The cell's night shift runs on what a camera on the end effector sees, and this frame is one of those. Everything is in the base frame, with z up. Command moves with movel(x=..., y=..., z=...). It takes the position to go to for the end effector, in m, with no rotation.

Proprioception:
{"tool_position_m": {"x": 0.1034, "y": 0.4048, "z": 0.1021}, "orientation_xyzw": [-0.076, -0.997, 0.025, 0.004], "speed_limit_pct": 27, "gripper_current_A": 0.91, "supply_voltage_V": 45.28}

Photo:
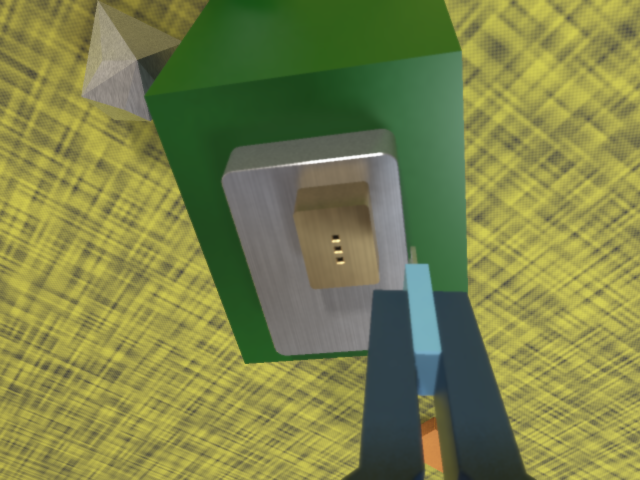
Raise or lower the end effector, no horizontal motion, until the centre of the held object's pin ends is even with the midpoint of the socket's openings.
movel(x=0.1034, y=0.4048, z=0.0977)
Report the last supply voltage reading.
45.28 V
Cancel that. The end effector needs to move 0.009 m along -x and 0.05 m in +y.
movel(x=0.0944, y=0.4548, z=0.1021)
